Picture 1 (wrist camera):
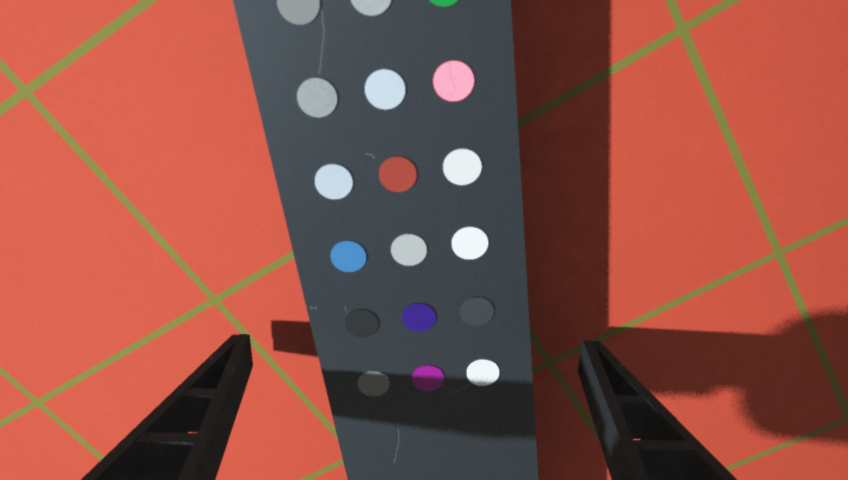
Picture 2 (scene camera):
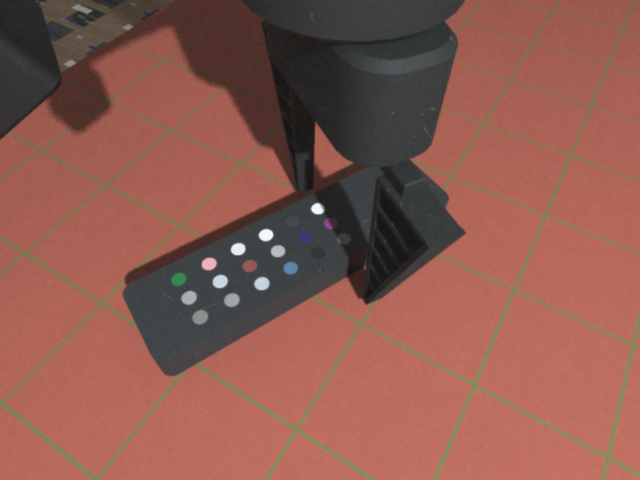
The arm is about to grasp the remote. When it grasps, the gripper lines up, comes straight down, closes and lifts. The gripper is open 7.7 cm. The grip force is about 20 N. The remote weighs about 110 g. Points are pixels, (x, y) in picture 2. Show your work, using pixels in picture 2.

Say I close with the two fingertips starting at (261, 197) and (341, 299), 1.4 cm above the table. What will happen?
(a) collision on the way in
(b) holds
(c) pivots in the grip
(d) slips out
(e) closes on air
Way in: clear.
The fingers overlap it by 0.4 cm from their tips.
Width at the pads: 4.4 cm
Once gripped, the pads press on it head-on.
Weight: about 110 g
Center of mass: (298, 250), 0.1 cm horizontally from the middle of where it's gripped
The pads can hold that.
Answer: b
